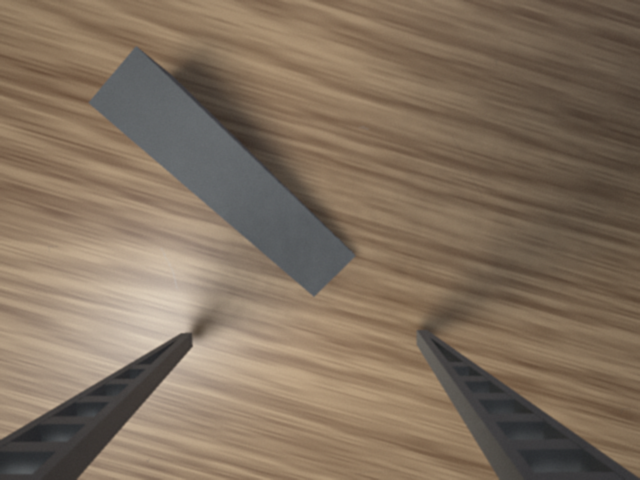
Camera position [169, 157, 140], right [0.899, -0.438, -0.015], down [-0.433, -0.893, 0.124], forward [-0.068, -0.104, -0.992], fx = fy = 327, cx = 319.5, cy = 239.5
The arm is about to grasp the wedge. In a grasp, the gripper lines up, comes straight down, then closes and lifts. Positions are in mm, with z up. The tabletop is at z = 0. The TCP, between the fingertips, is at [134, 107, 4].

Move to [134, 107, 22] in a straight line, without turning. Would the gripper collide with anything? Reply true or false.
false
